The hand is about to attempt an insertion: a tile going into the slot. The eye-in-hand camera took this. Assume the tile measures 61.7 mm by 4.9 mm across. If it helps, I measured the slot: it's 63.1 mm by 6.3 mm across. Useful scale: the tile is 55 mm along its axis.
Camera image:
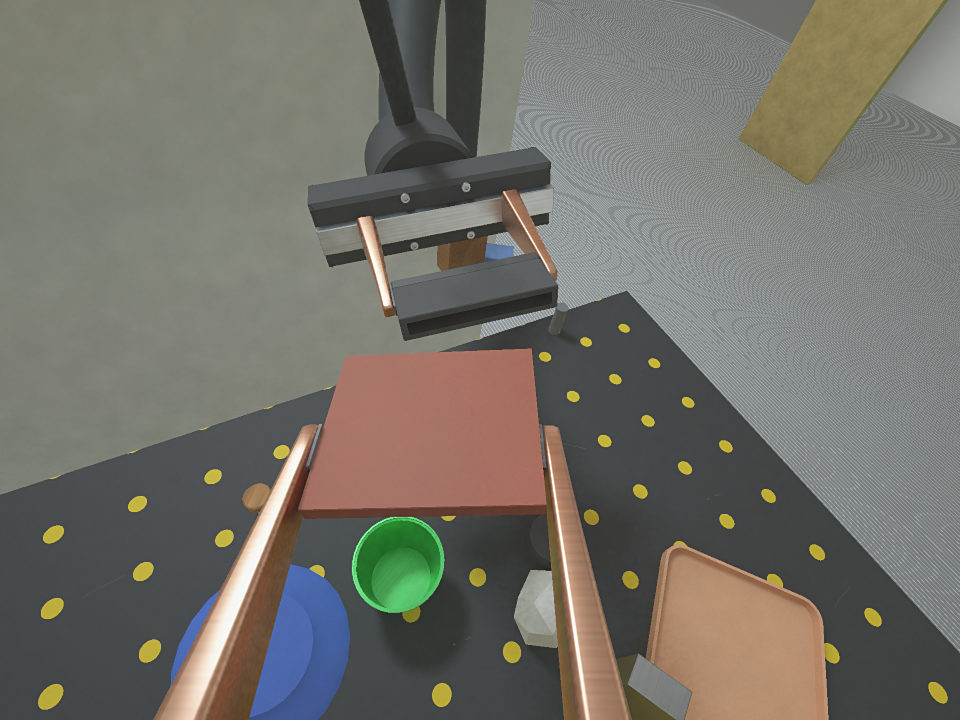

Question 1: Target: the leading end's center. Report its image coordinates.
[438, 357]

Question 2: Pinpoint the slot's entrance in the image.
[481, 313]

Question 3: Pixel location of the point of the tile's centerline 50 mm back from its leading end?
[423, 494]

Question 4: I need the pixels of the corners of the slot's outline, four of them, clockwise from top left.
[406, 323], [552, 291], [551, 303], [409, 335]

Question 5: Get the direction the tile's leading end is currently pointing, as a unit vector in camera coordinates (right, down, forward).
[0.01, -0.71, 0.71]

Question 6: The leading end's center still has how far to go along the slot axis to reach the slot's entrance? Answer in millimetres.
37.9 mm

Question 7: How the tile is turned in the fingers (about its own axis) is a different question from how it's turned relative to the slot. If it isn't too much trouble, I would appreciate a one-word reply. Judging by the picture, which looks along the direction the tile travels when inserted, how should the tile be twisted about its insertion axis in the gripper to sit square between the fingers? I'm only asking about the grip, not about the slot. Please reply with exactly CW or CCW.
CW

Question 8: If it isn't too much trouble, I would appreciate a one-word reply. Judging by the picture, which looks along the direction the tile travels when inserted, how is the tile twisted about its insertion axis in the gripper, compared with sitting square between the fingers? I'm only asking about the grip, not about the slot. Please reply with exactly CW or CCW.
CCW

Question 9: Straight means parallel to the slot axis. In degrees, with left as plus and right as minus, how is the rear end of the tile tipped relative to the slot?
+16°

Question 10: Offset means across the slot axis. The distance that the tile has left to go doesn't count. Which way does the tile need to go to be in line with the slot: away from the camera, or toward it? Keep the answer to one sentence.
It needs to go away from the camera.

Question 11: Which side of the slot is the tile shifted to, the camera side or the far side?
The camera side, 19.7 mm.
